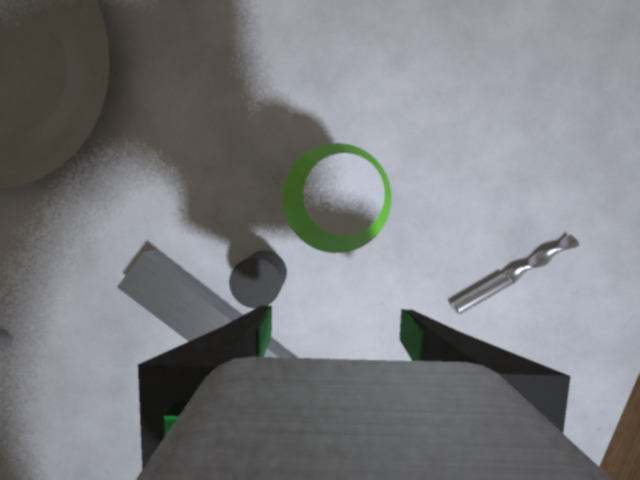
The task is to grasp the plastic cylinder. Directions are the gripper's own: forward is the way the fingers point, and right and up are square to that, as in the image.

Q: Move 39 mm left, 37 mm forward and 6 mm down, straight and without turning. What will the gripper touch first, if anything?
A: Nothing

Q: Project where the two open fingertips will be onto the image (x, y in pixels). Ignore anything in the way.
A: [222, 306] and [325, 309]

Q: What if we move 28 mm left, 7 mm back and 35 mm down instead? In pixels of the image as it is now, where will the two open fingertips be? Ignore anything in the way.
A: [215, 388] and [345, 392]

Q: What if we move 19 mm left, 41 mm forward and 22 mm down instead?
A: [254, 326] and [354, 329]

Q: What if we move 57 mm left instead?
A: [166, 318] and [295, 321]

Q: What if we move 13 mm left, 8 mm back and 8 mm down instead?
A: [244, 341] and [378, 344]
